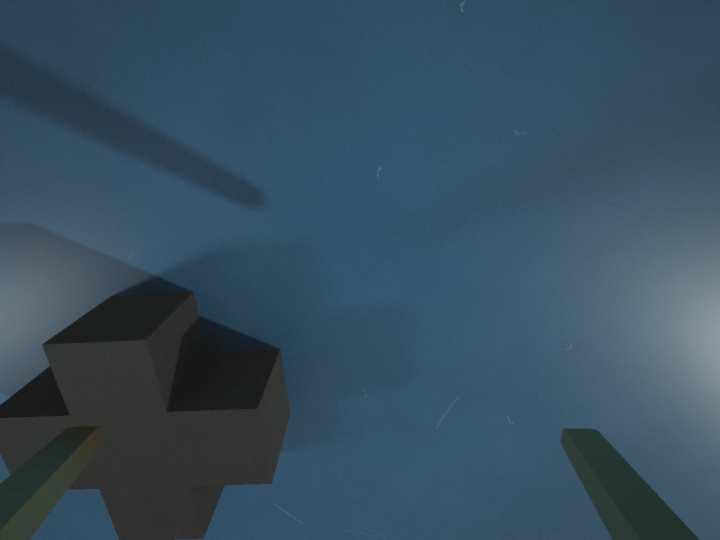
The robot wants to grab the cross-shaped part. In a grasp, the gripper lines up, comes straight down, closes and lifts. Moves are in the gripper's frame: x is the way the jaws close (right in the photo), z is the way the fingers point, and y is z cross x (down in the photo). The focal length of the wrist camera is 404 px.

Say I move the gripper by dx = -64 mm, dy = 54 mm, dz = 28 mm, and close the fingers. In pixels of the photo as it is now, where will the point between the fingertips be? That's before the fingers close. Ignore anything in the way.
[158, 495]

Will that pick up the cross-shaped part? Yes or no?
Yes
